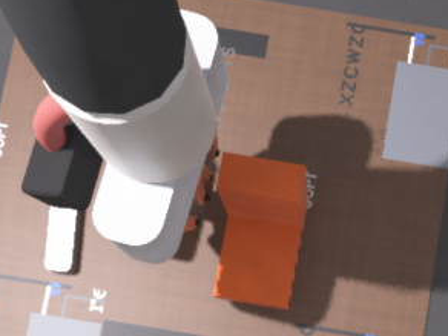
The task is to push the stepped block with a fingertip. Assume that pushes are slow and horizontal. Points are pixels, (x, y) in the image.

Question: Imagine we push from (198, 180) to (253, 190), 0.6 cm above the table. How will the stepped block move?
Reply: It slides, and turns clockwise by about 10° (seen from above).
